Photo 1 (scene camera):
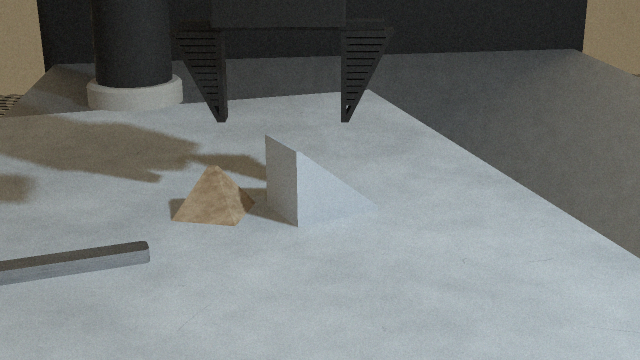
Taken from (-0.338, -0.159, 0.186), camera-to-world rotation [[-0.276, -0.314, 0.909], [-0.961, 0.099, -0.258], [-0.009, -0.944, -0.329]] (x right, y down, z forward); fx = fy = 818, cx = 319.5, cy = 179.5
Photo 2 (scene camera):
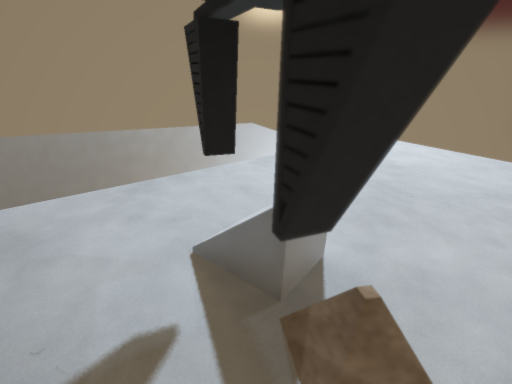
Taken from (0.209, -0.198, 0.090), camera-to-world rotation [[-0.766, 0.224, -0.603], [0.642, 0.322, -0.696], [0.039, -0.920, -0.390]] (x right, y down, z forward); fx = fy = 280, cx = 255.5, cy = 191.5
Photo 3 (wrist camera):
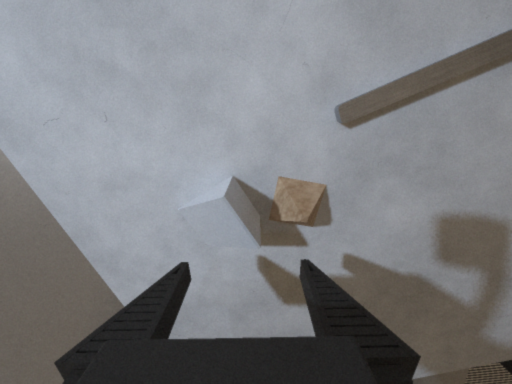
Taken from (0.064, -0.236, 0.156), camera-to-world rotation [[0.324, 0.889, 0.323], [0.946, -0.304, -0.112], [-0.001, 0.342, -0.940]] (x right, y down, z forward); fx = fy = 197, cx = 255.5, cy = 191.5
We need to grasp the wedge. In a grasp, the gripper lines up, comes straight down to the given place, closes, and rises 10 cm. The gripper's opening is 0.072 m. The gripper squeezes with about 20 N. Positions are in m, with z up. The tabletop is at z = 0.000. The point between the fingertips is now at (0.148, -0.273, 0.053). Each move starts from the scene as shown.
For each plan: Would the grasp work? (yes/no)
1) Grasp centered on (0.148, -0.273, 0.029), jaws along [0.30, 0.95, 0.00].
no
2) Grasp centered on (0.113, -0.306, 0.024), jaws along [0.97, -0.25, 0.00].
no
